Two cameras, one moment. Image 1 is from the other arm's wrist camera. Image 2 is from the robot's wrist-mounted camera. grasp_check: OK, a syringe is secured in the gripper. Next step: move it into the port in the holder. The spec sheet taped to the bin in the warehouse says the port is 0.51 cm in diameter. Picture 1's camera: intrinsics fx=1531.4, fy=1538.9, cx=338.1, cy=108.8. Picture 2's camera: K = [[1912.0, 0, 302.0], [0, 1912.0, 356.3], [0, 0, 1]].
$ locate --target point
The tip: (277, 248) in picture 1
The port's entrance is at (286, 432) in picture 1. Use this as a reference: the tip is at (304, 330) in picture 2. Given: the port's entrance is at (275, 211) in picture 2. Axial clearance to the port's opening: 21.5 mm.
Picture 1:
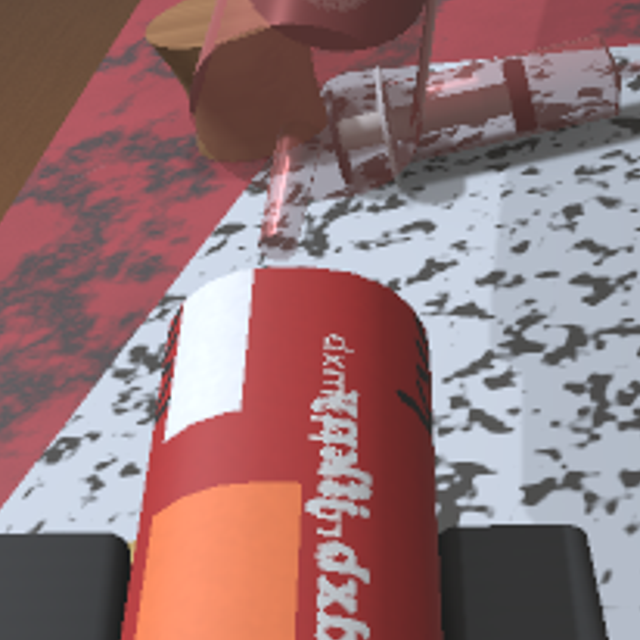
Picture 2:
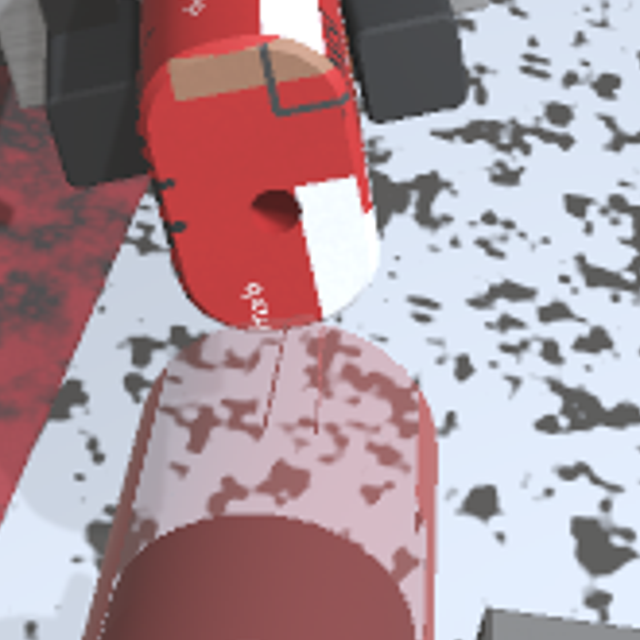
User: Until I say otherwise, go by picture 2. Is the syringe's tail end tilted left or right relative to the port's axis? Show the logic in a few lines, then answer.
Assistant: Tip at (304, 330)
30 mm back along its center line: (274, 538)
If it were straight, that would be at (324, 565)
The difference has a component of 47.3 px left
At about 13.5 px/mm, that's 47.3 / 13.5 = 3.5 mm
Its tail end leans asin(3.5 / 30) = 7° that way, so its tip points right
Answer: Left
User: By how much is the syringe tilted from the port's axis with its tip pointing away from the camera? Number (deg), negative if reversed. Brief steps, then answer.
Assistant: If it were straight, the syringe would be seen about 36° from end-on
It's seen about 31° from end-on
Its tail end leans 36 - 31 = 5° closer to the camera, so its tip points farther from the camera
Answer: 5
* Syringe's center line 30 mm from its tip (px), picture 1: (320, 42)
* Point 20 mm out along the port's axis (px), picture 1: (296, 266)
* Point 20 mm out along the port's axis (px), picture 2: (284, 333)
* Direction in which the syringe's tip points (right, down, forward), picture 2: [0.07, -0.52, 0.85]
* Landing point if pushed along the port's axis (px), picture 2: (292, 200)
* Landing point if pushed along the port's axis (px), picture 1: (263, 423)
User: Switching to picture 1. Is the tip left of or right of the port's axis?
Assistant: Left
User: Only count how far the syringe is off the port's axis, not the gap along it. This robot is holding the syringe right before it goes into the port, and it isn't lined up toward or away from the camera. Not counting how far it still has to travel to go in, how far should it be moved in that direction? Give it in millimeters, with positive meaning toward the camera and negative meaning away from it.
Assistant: -0.8 mm
